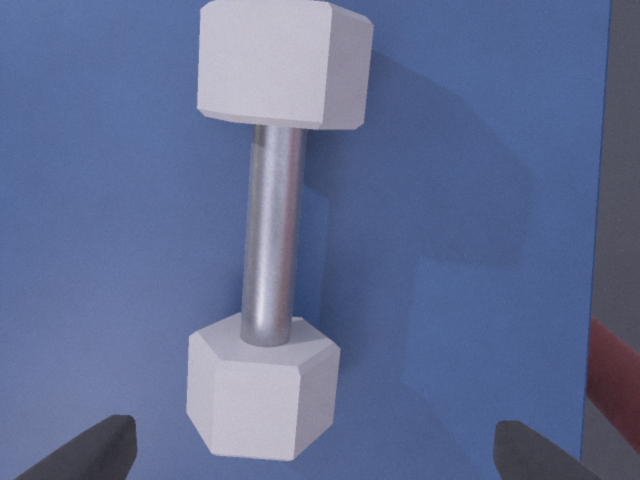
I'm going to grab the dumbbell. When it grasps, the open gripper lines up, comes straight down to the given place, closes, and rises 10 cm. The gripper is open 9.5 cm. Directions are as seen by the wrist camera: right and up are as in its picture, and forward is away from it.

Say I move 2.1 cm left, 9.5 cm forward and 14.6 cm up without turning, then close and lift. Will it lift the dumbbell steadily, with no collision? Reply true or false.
false

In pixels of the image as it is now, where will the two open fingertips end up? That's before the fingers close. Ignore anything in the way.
[158, 21] and [379, 25]

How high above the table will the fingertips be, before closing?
2.2 cm
